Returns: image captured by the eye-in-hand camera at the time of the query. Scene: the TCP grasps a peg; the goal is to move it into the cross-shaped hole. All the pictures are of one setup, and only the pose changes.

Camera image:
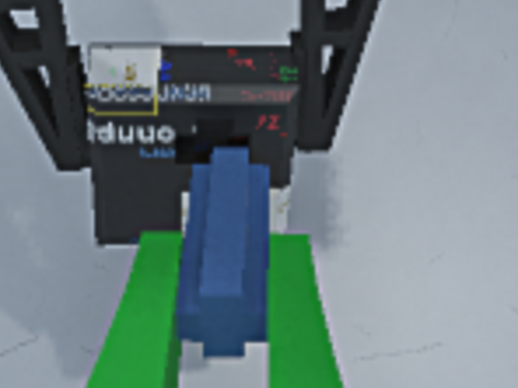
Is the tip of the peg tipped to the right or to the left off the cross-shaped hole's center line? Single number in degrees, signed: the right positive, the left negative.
6

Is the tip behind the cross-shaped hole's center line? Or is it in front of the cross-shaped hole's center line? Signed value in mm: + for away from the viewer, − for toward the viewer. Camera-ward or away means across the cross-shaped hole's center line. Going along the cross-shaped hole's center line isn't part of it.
-1.3

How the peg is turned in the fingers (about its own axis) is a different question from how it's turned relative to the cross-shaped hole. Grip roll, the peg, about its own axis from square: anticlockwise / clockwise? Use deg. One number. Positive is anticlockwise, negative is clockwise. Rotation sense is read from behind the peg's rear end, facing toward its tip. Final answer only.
0

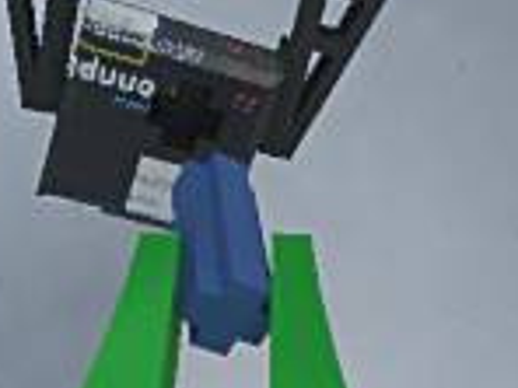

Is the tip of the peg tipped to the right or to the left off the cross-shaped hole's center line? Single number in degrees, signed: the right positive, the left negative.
-2

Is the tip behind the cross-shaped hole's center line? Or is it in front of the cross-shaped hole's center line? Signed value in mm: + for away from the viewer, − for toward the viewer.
6.6

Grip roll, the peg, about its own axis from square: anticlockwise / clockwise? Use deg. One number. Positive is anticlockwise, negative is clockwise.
-30

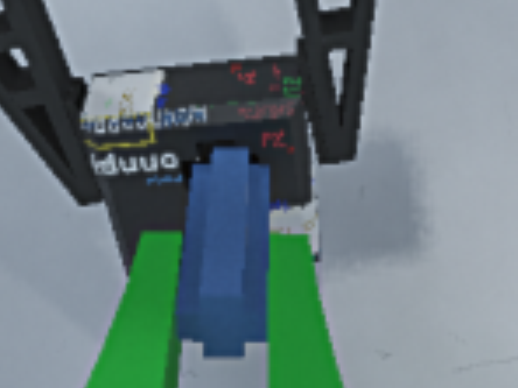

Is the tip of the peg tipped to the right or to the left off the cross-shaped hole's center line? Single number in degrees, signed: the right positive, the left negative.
0

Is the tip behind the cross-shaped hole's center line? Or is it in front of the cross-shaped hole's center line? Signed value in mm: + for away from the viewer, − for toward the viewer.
0.3

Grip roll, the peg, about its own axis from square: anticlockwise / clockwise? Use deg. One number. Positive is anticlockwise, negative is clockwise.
0

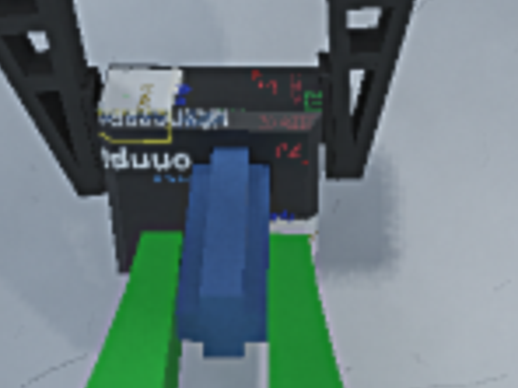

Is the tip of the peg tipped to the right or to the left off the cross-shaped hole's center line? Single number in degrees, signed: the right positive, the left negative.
0

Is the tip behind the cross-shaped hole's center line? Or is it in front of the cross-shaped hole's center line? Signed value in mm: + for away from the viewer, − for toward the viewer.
0.0

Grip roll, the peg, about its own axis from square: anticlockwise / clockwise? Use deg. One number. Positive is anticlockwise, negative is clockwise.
0

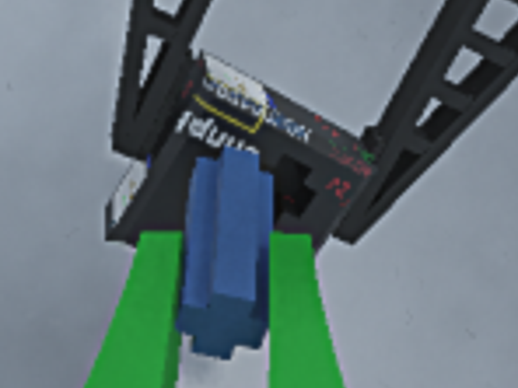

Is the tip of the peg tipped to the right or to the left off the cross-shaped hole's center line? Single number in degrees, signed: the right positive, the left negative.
12

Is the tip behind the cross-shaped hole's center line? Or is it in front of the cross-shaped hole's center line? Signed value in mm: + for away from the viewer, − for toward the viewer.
-8.8

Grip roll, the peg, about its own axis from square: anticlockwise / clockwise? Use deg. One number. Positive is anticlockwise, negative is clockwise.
-17

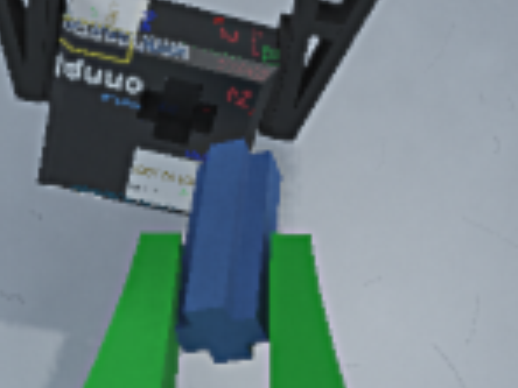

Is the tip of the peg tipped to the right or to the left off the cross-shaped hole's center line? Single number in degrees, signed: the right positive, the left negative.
2

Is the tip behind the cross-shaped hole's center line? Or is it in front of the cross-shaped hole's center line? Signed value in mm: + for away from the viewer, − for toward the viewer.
2.3

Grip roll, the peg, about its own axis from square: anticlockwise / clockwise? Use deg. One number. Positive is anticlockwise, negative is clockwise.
18

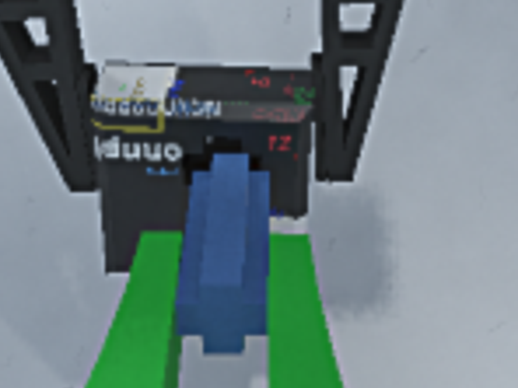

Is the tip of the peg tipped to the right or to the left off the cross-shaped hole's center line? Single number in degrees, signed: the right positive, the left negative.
-2

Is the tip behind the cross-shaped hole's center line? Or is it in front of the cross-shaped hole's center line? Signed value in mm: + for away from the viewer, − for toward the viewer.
1.8

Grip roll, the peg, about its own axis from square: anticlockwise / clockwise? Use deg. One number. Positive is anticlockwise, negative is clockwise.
0

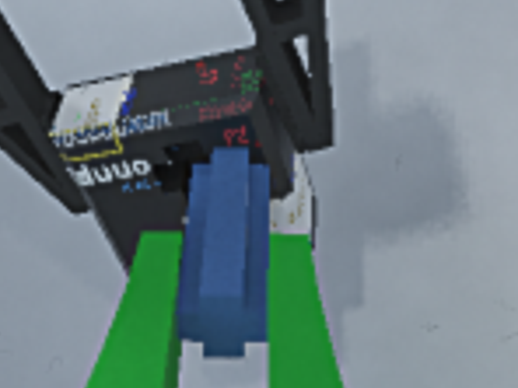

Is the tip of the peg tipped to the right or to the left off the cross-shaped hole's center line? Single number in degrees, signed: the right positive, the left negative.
-2

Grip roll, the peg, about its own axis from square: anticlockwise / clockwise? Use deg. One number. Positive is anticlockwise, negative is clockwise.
0
